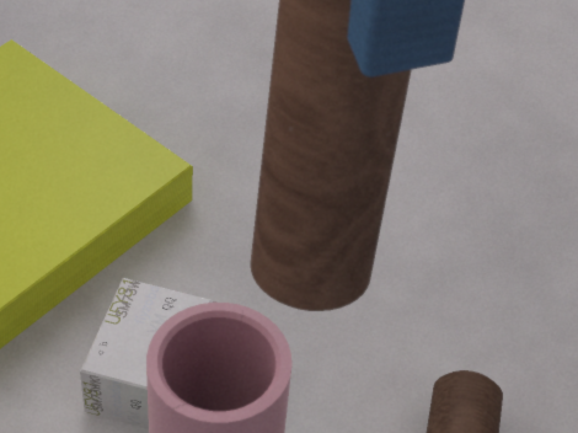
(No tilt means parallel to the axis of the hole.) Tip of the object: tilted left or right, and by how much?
Left by 2°

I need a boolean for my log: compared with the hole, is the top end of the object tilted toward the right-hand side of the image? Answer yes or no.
yes

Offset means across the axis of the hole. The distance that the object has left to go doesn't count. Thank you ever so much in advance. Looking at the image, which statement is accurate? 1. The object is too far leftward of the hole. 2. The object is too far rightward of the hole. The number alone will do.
2

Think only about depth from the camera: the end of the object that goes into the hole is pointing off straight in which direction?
Toward the camera

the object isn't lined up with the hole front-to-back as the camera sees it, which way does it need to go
forward, toward the camera

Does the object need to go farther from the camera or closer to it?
Closer to the camera, by 2.7 mm.

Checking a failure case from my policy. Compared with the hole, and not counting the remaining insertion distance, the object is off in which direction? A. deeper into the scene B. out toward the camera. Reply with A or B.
A
